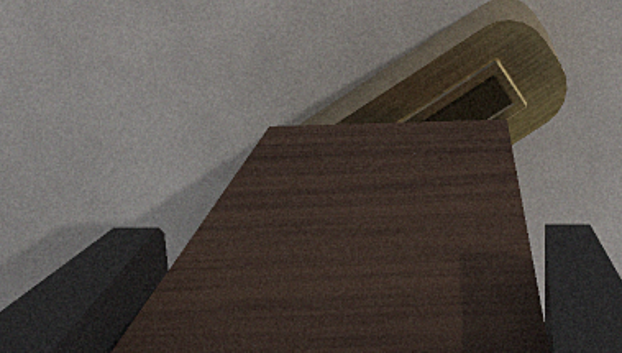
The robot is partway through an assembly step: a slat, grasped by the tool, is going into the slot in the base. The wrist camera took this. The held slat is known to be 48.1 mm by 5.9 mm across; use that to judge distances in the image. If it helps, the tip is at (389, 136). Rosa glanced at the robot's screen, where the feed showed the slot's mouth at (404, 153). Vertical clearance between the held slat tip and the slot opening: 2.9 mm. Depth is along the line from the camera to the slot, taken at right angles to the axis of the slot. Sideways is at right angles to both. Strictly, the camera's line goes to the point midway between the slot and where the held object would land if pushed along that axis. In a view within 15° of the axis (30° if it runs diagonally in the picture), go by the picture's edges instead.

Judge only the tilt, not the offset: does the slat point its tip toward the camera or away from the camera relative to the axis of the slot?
toward
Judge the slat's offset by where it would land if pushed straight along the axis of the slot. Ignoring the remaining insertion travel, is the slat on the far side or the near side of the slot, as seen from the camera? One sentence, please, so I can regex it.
It is on the near side.
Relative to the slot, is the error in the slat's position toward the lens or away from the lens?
Toward the lens
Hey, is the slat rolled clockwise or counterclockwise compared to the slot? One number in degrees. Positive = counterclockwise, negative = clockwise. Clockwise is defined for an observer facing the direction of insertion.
-33
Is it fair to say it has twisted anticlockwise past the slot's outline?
No
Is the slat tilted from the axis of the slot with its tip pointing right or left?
left
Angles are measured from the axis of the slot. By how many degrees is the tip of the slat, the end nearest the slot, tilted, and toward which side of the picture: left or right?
3° to the left
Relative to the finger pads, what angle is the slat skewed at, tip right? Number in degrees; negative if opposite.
-4
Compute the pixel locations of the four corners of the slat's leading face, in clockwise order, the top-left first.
(269, 125), (506, 119), (507, 146), (270, 153)
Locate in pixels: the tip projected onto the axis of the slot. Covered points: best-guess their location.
(402, 158)
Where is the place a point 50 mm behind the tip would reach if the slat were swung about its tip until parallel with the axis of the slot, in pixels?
(347, 237)
